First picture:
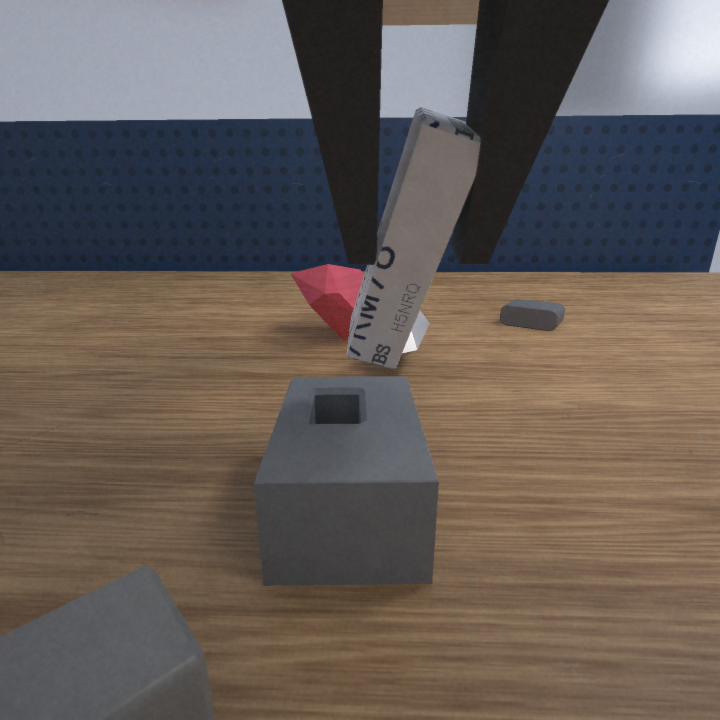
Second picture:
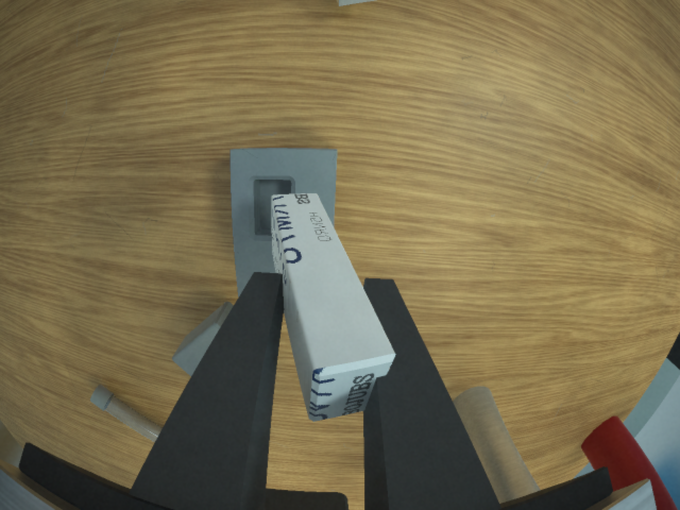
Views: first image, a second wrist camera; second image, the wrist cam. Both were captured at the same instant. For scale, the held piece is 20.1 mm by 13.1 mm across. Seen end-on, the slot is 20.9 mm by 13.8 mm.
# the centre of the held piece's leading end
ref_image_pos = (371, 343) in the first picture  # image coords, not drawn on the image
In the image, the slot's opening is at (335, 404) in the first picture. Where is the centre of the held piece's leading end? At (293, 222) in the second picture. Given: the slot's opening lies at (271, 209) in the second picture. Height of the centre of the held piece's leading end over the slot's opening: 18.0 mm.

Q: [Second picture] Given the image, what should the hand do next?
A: Tilt the held piece's back end 15° left and 18° up in the image, pivoting on its leading end. Move the held piece 10 mm left and 1 mm up in the image. Then push it straight in.
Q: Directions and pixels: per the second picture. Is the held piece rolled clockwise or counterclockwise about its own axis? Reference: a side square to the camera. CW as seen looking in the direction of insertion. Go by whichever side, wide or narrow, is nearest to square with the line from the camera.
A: Clockwise
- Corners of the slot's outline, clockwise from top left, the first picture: (314, 389), (359, 389), (360, 420), (307, 421)
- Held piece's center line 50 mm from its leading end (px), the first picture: (440, 149)
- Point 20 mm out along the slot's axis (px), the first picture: (334, 336)
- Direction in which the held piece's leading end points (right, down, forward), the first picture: [-0.27, 0.77, 0.57]
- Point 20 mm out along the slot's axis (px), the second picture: (258, 223)
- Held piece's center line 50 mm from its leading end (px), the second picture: (340, 370)
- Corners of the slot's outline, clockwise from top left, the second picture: (252, 180), (290, 180), (290, 237), (253, 236)
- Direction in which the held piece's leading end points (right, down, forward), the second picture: [-0.28, -0.61, 0.74]
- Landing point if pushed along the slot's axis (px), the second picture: (299, 209)
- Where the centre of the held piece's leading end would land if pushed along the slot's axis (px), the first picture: (371, 404)
